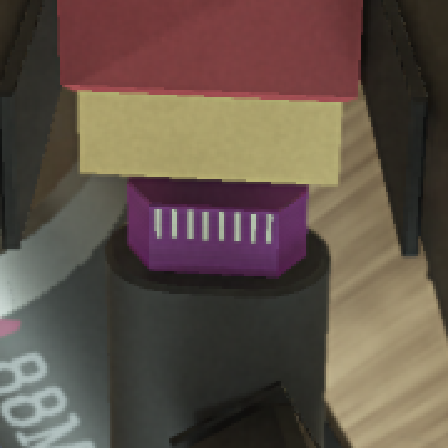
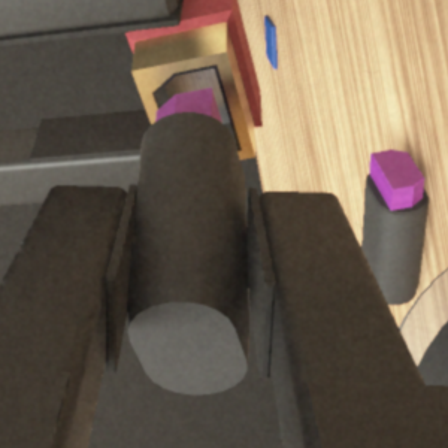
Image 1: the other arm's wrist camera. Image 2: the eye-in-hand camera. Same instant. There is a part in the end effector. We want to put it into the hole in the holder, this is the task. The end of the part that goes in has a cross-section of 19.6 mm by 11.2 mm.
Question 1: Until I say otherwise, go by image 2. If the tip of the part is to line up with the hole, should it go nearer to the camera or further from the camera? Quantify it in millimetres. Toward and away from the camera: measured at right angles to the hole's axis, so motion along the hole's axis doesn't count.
0 mm
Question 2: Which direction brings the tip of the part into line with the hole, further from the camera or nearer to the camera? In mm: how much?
0 mm
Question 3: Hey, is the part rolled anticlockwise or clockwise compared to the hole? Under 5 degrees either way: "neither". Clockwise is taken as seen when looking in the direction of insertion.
neither
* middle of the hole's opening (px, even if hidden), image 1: (215, 136)
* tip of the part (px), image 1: (217, 180)
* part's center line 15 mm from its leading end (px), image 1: (216, 296)
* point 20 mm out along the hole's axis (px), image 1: (213, 294)
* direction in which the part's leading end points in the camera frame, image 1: [0.00, -0.93, -0.38]
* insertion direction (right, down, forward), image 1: [0.00, -0.93, -0.38]
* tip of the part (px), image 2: (194, 132)
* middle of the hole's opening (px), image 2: (196, 115)
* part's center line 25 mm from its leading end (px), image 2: (192, 229)
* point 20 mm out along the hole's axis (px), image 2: (194, 188)
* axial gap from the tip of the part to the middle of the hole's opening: 5 mm
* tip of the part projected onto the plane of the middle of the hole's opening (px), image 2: (195, 114)
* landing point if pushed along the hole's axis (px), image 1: (218, 137)
